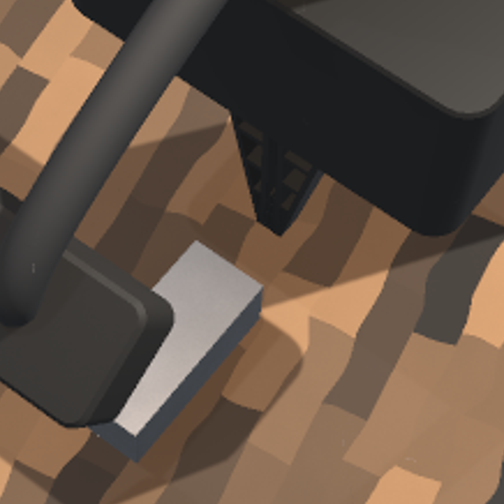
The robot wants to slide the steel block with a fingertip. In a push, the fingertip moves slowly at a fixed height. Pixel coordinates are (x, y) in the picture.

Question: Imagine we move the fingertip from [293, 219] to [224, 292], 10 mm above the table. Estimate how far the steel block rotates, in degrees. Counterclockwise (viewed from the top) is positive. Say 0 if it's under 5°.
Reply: 0
